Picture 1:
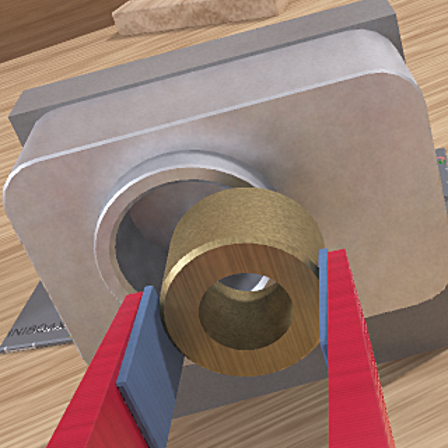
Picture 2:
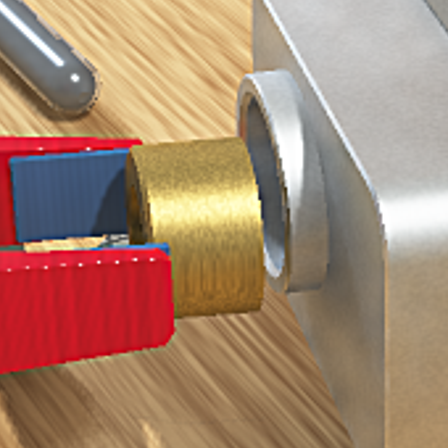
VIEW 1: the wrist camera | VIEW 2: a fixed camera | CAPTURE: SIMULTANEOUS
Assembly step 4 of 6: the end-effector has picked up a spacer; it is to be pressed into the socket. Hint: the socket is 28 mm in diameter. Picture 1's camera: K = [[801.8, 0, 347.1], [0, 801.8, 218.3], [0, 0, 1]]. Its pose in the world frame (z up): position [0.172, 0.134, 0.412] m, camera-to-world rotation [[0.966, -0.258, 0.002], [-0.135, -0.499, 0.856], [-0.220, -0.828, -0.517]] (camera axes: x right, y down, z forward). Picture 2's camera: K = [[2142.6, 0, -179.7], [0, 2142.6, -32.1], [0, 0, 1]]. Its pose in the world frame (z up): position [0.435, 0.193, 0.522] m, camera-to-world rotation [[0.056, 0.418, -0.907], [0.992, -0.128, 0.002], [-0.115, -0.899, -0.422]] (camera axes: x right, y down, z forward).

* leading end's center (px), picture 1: [248, 256]
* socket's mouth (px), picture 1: [194, 252]
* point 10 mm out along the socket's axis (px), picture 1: [192, 284]
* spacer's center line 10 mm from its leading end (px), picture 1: [247, 287]
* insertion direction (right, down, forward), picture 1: [-0.13, -0.50, 0.86]
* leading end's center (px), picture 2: [246, 224]
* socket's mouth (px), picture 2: [260, 184]
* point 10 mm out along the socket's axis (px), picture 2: [198, 192]
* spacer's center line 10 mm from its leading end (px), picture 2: [182, 229]
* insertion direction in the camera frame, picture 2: [0.99, -0.13, 0.00]
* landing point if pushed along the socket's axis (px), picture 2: [276, 220]
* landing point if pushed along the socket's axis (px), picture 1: [247, 242]
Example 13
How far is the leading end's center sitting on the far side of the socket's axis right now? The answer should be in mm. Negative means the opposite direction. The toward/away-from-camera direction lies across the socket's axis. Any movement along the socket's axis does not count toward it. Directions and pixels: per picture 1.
-2.1
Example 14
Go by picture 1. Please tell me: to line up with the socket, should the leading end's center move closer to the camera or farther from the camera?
farther
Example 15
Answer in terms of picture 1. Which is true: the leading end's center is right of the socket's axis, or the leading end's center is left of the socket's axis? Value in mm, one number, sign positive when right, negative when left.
9.5
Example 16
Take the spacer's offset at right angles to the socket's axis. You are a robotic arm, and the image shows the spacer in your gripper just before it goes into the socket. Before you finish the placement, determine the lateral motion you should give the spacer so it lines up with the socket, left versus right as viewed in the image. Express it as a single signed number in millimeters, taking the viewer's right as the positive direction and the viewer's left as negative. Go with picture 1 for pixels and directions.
-9.5 mm
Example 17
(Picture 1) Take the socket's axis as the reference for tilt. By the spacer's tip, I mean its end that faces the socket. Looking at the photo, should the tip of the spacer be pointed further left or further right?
It should be pointed further left.
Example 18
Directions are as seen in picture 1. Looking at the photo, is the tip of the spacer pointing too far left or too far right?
It's pointing too far right.
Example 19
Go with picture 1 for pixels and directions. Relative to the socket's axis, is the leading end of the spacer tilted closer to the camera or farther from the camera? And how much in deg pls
1 degree farther
